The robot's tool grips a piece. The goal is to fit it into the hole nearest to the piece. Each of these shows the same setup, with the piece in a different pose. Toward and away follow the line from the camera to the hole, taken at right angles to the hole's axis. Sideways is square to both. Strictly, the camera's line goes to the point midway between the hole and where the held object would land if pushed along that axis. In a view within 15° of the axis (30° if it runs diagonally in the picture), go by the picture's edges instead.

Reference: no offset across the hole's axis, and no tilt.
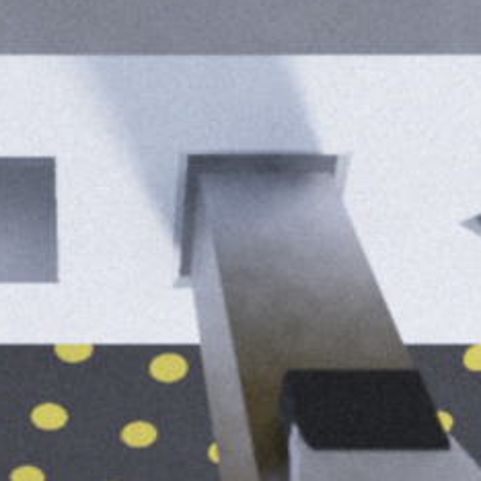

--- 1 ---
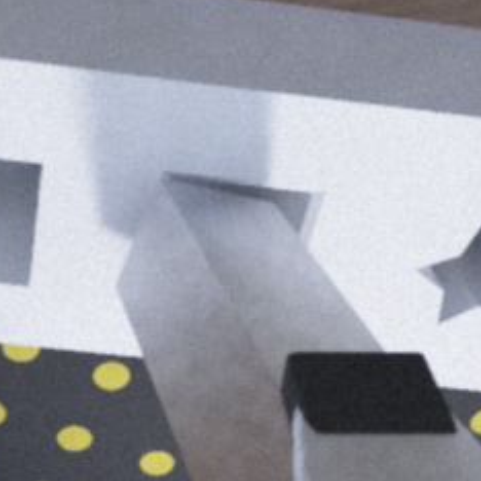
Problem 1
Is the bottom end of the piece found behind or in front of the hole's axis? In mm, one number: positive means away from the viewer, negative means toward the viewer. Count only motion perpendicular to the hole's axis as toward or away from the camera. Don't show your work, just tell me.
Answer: -6
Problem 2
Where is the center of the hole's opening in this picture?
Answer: [227, 249]

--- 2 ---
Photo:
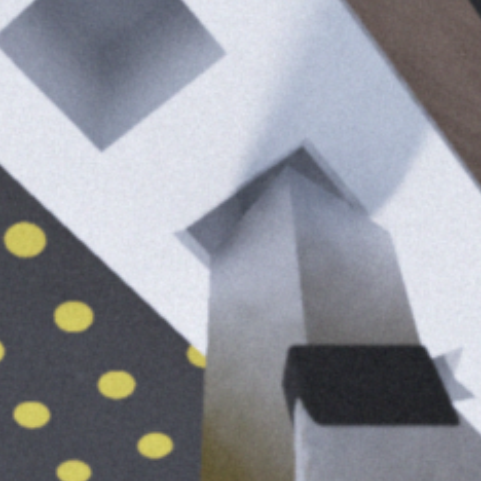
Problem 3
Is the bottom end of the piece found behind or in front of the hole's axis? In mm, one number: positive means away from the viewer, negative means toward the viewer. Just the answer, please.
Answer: -1
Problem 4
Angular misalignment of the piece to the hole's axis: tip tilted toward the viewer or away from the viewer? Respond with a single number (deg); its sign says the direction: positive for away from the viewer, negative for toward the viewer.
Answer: 5
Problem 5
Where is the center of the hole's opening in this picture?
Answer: [284, 239]

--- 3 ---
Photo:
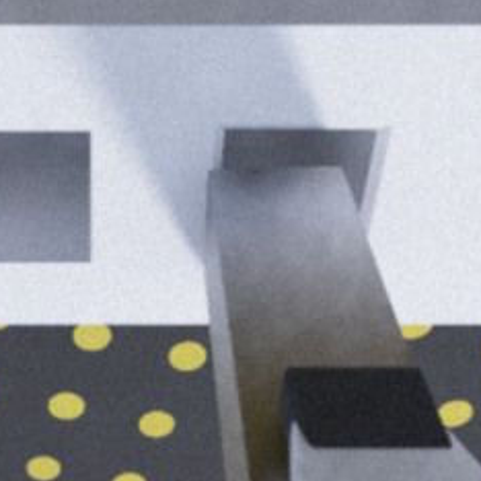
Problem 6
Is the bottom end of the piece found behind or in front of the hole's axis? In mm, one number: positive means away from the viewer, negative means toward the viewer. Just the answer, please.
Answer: 2
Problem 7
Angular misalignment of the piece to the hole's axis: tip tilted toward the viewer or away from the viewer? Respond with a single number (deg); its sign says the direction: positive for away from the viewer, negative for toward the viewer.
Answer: 0
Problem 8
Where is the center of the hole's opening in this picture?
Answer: [292, 200]

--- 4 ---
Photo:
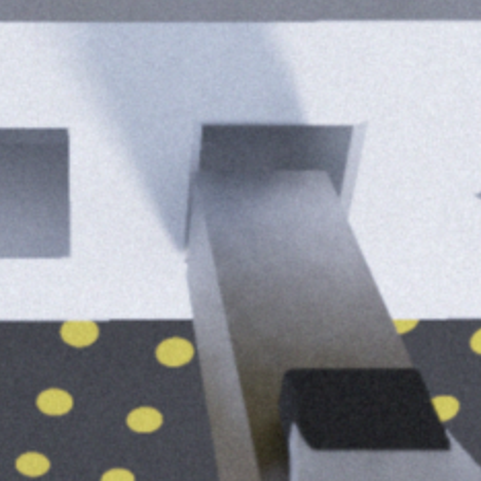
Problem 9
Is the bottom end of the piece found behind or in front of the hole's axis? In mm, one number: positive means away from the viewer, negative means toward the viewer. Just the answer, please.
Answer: 3
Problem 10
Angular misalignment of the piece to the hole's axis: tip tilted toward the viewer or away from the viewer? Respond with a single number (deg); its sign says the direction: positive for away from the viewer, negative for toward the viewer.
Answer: 0
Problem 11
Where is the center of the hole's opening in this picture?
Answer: [270, 195]

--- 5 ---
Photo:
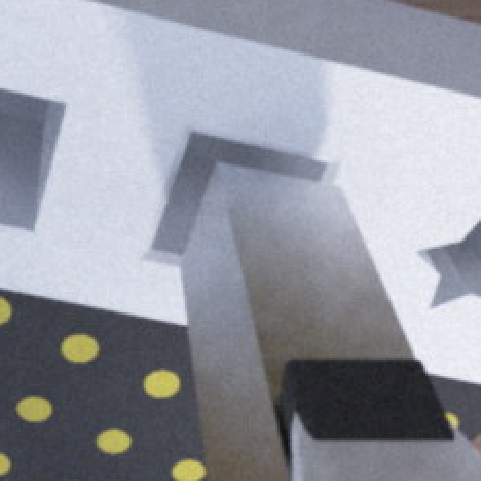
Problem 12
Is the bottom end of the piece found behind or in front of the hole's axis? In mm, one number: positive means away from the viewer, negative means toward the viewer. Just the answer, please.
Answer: -1
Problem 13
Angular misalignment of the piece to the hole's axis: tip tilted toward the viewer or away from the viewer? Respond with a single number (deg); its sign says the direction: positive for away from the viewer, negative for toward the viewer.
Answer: 0
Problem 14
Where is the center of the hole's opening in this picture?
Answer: [237, 211]

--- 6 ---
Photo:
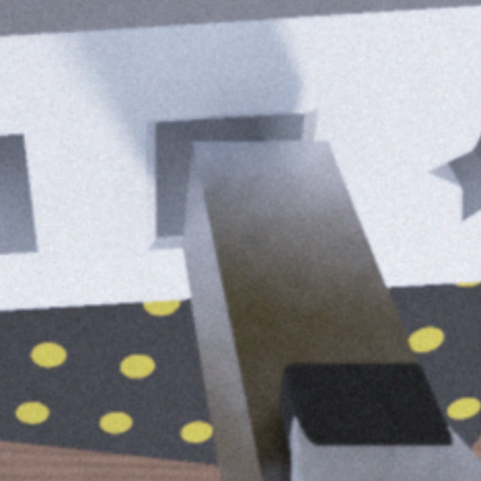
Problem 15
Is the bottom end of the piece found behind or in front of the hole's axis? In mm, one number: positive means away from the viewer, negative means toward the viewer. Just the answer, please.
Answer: -2
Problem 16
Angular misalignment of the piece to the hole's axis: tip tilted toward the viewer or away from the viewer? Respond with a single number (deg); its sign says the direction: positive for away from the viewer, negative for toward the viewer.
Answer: 0
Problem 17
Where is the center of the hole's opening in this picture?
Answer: [227, 184]

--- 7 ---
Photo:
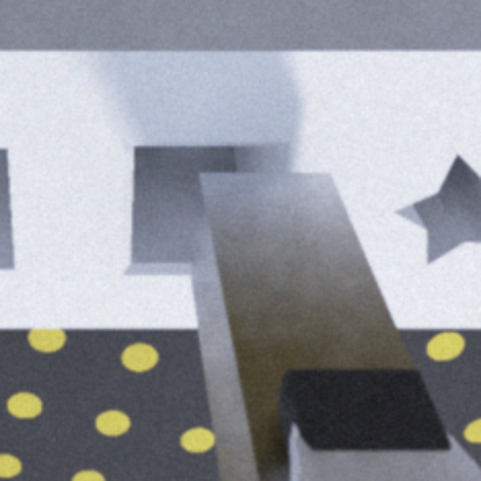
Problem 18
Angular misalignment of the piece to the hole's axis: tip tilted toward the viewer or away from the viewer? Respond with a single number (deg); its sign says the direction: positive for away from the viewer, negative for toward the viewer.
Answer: 0
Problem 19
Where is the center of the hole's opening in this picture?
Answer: [201, 211]
